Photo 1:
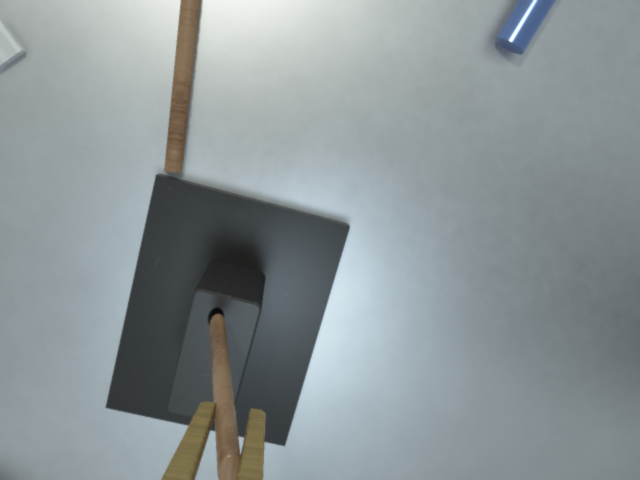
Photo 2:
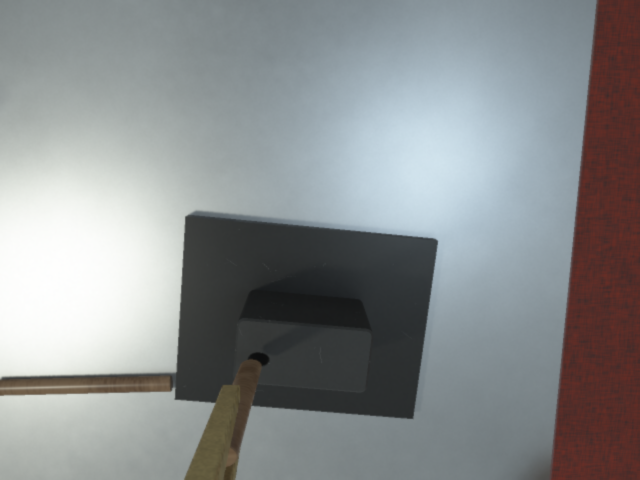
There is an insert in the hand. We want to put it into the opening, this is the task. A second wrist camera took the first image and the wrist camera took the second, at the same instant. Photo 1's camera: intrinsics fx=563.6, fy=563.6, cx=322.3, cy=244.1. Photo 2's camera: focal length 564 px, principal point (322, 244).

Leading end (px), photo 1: (217, 323)
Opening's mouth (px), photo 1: (215, 317)
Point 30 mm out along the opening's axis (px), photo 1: (205, 348)
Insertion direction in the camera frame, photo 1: [-0.06, -0.23, 0.97]
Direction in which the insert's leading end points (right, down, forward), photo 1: [-0.21, -0.27, 0.94]
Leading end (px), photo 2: (251, 366)
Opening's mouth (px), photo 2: (258, 359)
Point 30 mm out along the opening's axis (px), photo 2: (251, 391)
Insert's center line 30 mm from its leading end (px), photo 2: (243, 388)
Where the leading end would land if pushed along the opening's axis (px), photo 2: (253, 355)
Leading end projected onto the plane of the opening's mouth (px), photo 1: (220, 313)
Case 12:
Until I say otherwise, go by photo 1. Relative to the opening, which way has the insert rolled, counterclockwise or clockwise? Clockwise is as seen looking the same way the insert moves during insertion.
Counterclockwise
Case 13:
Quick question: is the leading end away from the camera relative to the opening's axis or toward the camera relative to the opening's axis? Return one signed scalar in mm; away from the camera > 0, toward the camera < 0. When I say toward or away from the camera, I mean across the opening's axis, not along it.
-2
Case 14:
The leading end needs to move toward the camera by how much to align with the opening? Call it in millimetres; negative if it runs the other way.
-2
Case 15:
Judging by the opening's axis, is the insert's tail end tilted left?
No
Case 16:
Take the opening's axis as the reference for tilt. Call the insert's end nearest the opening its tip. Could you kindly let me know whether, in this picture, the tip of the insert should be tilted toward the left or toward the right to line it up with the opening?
The tip should be tilted toward the right.
